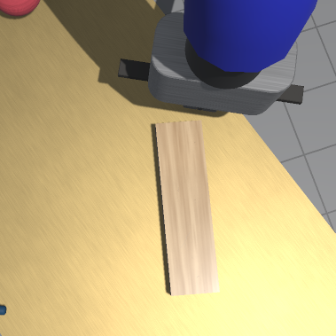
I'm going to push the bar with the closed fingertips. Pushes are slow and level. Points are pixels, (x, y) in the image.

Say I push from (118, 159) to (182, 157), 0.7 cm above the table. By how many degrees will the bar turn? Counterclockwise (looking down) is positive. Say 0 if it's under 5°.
-24
